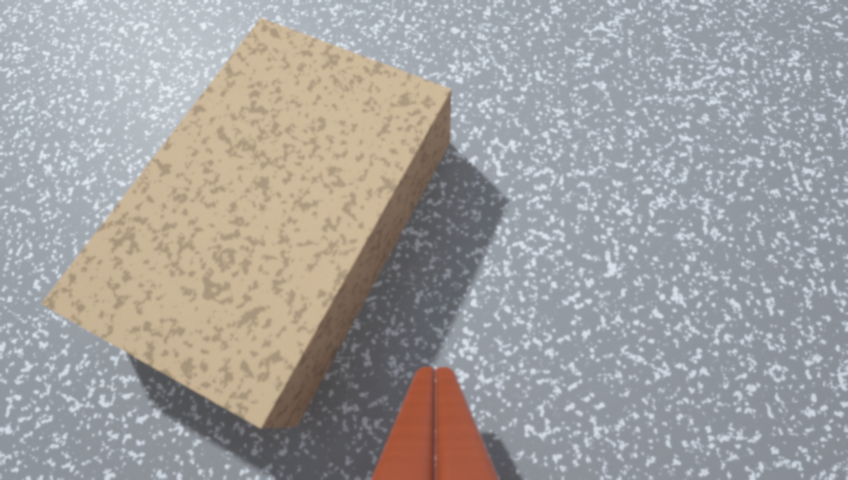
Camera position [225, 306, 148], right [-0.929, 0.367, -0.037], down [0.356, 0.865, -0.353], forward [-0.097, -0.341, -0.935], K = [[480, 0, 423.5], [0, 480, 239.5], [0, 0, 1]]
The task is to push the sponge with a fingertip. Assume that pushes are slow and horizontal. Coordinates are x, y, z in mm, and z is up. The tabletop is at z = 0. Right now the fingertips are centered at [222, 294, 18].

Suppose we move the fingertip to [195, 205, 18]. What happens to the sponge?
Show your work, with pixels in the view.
The push goes from [435, 373] to [410, 83].
In the view, it goes mostly up.
The center of mass is at [277, 210]. Projected to the push's height, it's at [274, 206].
The push's line passes right of the center of mass.
Pushing up, right of the center of mass, turns it counterclockwise.
Answer: It slides, and turns counterclockwise by about 15° (seen from above).

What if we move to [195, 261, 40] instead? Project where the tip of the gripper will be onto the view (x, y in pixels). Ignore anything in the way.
[485, 195]

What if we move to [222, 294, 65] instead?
[431, 348]
